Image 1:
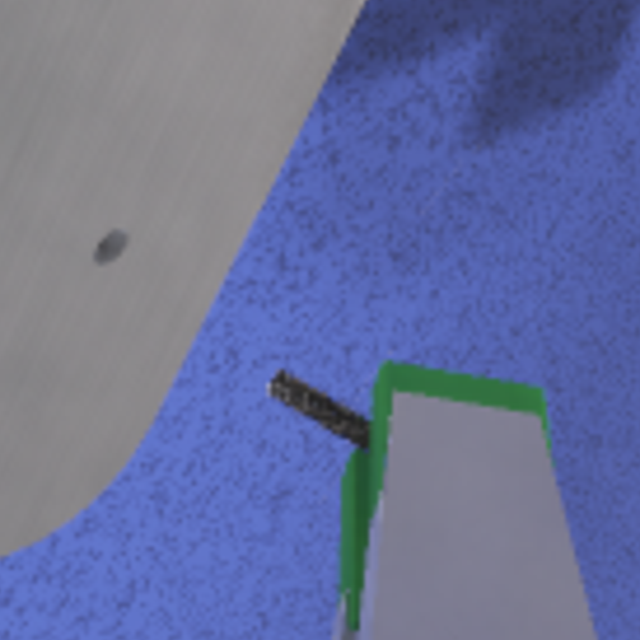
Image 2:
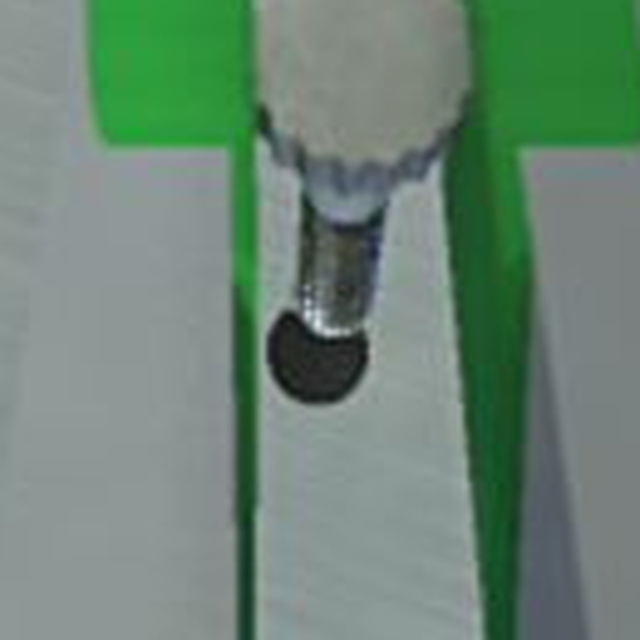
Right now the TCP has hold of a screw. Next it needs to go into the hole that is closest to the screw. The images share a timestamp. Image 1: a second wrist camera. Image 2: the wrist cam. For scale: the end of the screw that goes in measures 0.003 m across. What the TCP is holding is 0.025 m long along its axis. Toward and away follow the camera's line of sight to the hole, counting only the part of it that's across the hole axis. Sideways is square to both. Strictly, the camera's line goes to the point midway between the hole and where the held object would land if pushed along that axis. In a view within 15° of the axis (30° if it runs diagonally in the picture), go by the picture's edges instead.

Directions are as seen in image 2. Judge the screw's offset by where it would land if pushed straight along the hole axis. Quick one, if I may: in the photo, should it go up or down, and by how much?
Down, 0.9 mm
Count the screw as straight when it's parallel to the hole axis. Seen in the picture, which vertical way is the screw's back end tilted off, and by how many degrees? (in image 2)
Up, 14°
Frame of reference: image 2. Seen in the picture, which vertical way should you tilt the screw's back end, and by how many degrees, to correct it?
Down, 14°
